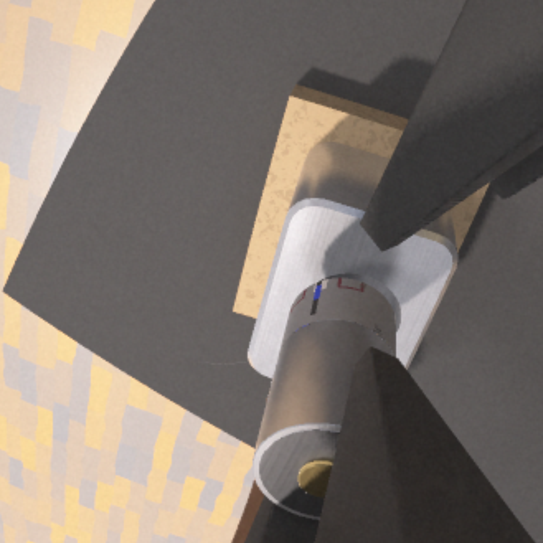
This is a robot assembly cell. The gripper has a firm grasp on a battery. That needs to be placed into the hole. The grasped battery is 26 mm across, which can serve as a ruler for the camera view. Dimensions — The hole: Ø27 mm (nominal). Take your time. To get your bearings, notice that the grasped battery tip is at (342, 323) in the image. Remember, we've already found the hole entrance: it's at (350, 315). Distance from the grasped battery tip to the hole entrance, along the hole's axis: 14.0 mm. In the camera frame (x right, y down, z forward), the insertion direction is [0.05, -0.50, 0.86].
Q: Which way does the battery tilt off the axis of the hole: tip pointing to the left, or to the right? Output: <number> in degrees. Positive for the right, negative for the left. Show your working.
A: Tip at (342, 323)
50 mm back along its center line: (323, 477)
If it were straight, that would be at (320, 490)
The difference has a component of 1.7 px to the right
At about 5.55 px/mm, that's 1.7 / 5.55 = 0.3 mm
Its rear end leans asin(0.3 / 50) = 0° that way
So: 0
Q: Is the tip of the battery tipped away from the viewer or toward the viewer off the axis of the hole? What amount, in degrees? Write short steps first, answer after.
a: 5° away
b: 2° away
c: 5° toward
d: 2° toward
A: If it were straight, the battery would be seen about 39° from end-on
It's seen about 34° from end-on
Its rear end leans 39 - 34 = 5° toward the viewer, so its tip points away from the viewer
So: a
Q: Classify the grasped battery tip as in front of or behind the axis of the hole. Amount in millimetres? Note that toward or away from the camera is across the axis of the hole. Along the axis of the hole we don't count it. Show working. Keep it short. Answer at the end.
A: Tip at (342, 323), hole at (350, 315)
Gap along the axis ≈ 14.0 mm
Pushed straight in, it lands at (346, 290)
Its miss has a component of 24.3 px toward the viewer
Scale that way ≈ 3.05 px/mm
Offset = 24.3 / 3.05 = 8.0 mm
So: 8.0 mm in front
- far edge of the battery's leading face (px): (337, 366)
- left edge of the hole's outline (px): (300, 309)
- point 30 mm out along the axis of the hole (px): (341, 394)
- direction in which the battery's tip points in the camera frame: [0.04, -0.43, 0.90]
